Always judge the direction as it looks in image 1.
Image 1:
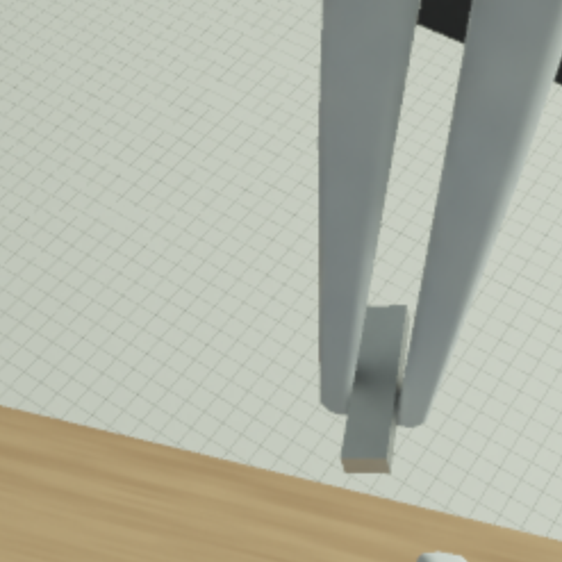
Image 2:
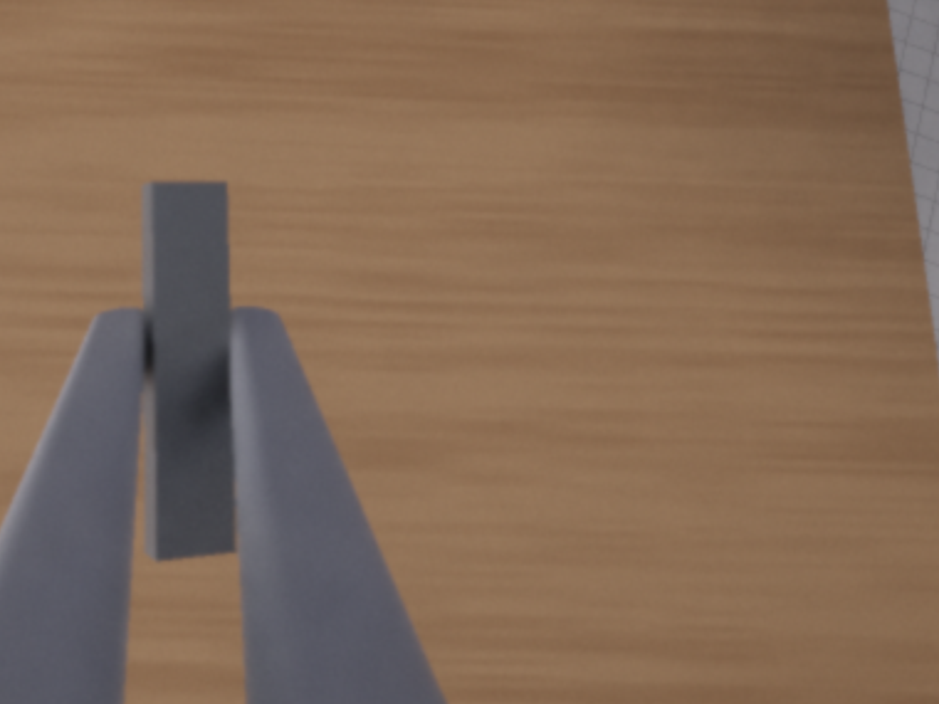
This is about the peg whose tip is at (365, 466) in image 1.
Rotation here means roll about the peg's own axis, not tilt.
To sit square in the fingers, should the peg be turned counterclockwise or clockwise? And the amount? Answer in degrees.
clockwise, 16°
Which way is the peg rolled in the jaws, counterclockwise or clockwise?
counterclockwise
